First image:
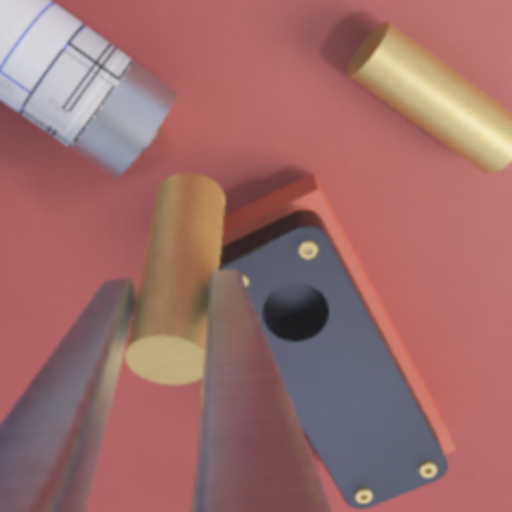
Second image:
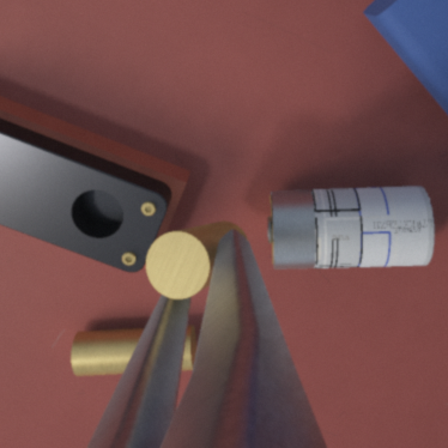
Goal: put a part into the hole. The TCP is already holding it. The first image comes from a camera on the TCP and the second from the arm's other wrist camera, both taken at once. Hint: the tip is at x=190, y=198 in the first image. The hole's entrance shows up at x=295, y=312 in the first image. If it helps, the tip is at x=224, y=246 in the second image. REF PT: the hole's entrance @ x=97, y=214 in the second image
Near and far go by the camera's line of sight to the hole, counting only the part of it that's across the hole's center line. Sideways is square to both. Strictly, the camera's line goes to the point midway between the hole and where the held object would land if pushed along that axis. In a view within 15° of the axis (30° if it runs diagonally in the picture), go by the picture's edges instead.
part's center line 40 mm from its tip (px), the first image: x=169, y=346
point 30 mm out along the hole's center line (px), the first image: x=307, y=386
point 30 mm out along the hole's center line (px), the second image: x=67, y=258
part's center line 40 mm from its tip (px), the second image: x=181, y=263
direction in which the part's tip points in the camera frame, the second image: [0.23, 0.05, 0.97]
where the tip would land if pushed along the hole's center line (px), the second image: x=224, y=240
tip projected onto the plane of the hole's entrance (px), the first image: x=191, y=191
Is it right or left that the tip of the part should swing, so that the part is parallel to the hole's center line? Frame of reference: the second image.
left
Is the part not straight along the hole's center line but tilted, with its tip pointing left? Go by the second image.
no
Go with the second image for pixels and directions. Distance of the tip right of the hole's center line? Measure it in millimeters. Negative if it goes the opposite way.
40.3
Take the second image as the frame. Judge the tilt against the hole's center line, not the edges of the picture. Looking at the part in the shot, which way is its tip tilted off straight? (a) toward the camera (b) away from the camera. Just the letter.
b
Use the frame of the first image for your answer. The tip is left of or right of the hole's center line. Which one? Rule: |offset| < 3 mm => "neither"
left
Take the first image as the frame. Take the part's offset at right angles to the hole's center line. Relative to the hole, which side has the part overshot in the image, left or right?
Left
